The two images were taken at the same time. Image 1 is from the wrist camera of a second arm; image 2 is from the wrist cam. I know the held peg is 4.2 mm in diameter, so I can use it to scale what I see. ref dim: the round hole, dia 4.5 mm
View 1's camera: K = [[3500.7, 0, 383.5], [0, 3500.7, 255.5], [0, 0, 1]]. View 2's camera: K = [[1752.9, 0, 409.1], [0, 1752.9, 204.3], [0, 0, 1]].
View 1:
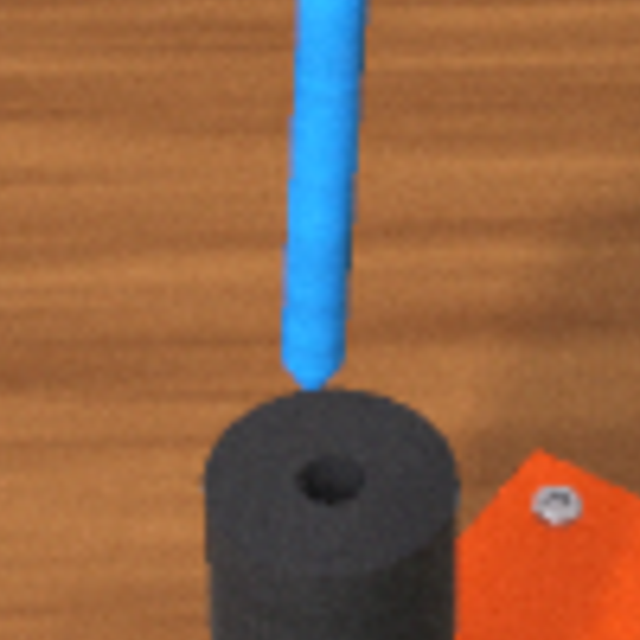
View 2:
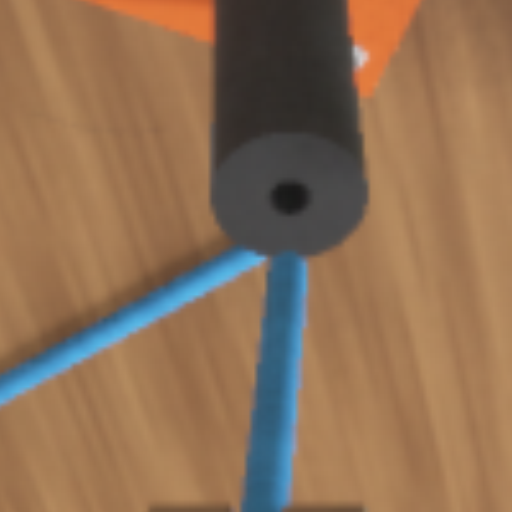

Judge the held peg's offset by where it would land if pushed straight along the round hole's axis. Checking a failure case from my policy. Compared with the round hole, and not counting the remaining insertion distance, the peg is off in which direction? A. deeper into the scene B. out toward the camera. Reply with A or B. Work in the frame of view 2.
A

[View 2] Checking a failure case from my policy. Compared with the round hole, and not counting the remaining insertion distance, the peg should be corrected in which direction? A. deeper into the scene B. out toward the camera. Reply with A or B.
B

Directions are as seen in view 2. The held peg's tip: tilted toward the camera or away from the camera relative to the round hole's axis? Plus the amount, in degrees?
away, 2°

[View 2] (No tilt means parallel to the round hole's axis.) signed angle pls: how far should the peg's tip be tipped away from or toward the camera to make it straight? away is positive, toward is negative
-2°

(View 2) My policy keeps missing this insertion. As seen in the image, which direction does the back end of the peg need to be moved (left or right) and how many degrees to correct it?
Right, 5 degrees

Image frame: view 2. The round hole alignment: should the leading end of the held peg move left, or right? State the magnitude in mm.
0 mm

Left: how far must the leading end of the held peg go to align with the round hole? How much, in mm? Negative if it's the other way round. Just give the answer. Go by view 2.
0
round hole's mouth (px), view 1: x=331, y=479
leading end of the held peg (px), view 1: x=311, y=385
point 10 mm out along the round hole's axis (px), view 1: x=330, y=374
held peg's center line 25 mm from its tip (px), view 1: x=328, y=76
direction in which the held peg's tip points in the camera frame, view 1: [-0.06, 0.78, 0.63]
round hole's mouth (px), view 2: x=289, y=197
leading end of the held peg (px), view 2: x=289, y=255
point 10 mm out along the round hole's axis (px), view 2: x=292, y=254
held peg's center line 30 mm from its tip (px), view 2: x=270, y=447
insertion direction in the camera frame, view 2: [-0.08, -0.59, 0.80]
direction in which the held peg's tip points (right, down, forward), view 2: [0.00, -0.56, 0.83]
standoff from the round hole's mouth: 8 mm
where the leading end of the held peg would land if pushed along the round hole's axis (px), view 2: x=287, y=207
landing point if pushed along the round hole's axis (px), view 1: x=312, y=473
